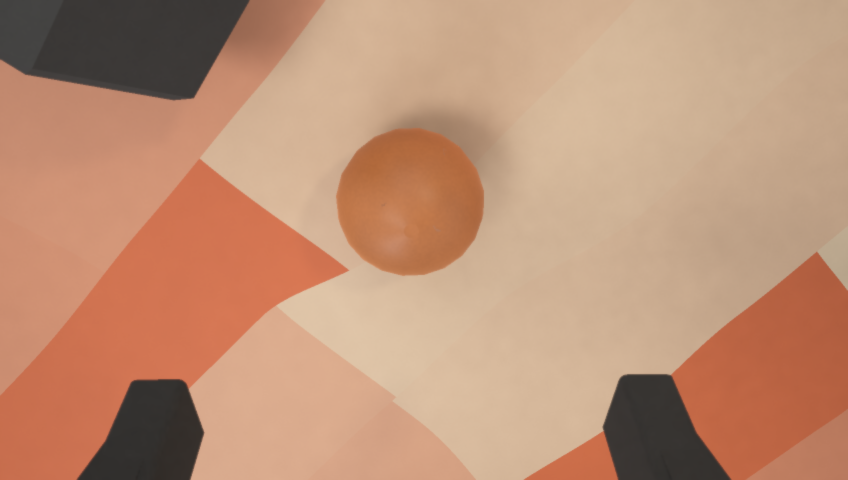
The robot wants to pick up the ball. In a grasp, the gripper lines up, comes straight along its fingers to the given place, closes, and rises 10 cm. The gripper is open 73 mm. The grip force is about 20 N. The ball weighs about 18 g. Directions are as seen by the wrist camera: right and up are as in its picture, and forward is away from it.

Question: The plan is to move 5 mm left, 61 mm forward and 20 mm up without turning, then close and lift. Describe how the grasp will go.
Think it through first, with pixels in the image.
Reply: Open fingertips: (263, 271) and (526, 270)
Their height above the table: 20 mm
Way in: clear.
The fingers overlap it by 9 mm from their tips.
They meet a corner or a slope.
That's too steep for friction to hold.
Answer: It slips out as the fingers close.
